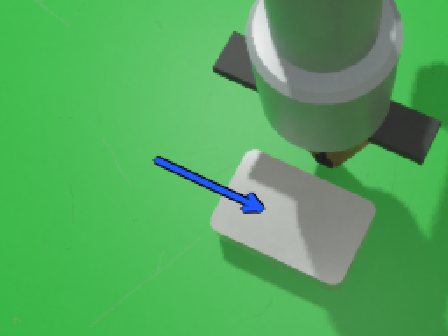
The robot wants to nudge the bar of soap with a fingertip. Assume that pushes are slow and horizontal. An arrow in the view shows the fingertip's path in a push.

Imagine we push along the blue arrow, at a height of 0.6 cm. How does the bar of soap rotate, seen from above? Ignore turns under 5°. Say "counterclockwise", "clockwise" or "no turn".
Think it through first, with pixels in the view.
The push goes from (157, 160) to (260, 207).
In the view, it goes mostly right.
The center of mass is at (294, 221).
The push's line passes through the center of mass.
Pushing right, through the center of mass, slides it with almost no turn.
Answer: no turn
